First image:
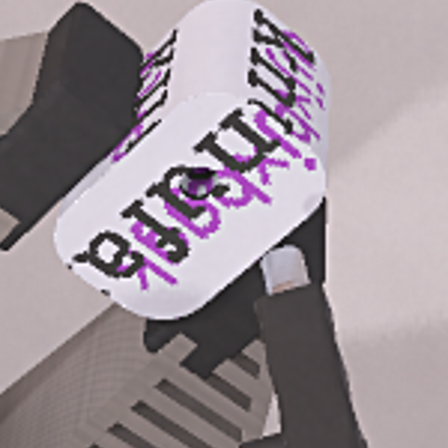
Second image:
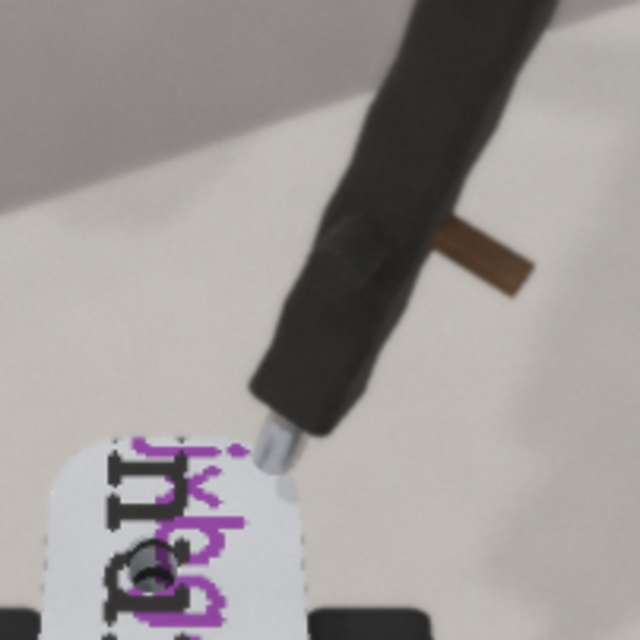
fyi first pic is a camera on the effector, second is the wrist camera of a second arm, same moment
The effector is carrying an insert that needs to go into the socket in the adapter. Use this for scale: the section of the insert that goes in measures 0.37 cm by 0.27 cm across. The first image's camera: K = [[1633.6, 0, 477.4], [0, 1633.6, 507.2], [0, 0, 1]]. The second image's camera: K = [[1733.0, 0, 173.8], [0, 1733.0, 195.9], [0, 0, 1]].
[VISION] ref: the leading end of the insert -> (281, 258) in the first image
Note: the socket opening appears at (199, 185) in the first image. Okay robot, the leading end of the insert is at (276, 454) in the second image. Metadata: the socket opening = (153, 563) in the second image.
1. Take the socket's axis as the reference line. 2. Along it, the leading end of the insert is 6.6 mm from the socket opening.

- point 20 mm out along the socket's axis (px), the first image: (180, 331)
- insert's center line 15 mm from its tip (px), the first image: (312, 390)
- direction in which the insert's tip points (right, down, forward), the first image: [-0.23, -0.81, 0.53]
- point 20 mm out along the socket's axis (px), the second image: (150, 342)
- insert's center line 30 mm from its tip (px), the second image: (458, 64)
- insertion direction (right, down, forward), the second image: [0.00, 0.73, 0.68]
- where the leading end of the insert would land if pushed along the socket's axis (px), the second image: (271, 521)
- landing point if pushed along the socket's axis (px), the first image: (284, 212)
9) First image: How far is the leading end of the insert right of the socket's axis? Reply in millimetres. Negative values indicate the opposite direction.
8
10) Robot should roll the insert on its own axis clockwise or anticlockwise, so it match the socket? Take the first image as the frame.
anticlockwise
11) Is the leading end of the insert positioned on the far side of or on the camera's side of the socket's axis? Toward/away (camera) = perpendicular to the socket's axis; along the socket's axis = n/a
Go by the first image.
far side
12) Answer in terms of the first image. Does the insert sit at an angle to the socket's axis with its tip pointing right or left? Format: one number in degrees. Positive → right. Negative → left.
-13
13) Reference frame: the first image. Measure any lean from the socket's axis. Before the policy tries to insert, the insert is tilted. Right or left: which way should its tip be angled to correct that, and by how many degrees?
Right, 13 degrees
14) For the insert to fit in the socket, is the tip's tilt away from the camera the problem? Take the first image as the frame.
No
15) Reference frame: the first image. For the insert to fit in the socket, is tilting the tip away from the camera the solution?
Yes
